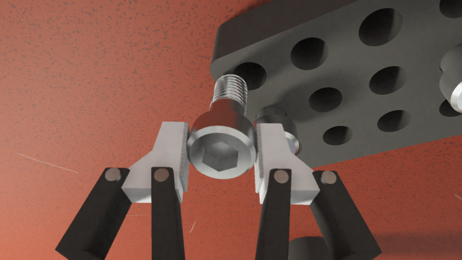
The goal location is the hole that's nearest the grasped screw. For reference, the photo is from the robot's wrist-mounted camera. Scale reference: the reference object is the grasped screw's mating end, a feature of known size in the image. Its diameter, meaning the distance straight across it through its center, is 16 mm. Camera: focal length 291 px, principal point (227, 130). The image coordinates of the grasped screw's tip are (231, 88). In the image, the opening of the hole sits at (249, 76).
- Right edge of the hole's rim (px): (266, 77)
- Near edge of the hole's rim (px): (250, 62)
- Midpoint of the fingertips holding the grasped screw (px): (222, 132)
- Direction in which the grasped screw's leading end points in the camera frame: [0.09, -0.60, 0.79]
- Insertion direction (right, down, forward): [0.06, -0.72, 0.69]
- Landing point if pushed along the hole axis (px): (231, 85)

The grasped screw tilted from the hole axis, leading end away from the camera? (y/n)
Yes

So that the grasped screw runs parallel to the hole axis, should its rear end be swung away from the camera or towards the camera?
Away

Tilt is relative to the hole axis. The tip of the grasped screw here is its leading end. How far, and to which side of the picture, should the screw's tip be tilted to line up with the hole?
2° to the left

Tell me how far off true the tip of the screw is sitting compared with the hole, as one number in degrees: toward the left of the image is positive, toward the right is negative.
-2°

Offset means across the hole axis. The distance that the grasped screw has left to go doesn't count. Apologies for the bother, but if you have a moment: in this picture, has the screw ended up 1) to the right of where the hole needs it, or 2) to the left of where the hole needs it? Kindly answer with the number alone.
2

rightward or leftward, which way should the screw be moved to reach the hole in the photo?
rightward

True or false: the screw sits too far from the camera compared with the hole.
True
